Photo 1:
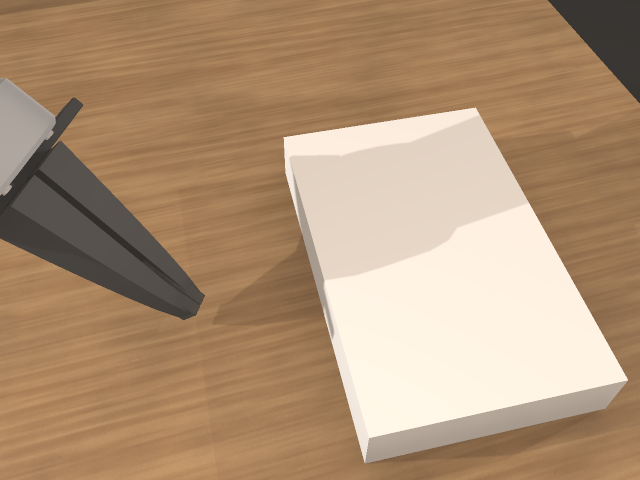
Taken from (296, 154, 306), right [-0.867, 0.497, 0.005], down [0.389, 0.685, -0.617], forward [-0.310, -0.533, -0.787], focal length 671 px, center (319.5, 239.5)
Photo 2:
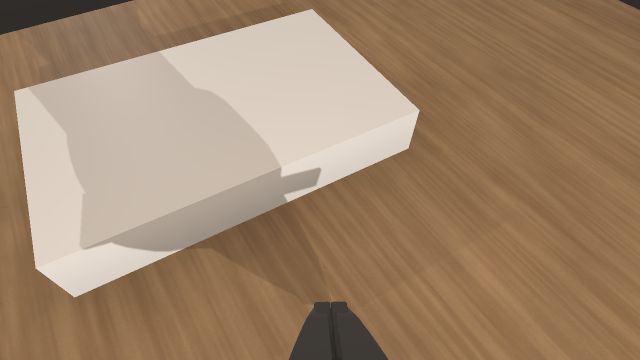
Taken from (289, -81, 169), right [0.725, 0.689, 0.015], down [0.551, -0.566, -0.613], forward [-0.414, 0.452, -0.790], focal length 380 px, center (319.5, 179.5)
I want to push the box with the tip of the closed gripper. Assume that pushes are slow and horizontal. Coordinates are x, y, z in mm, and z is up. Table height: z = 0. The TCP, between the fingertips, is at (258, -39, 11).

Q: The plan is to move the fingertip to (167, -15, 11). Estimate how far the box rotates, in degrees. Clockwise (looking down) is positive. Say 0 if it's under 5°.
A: 0

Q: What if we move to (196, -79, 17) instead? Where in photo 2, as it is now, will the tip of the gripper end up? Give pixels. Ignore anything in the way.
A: (158, 277)
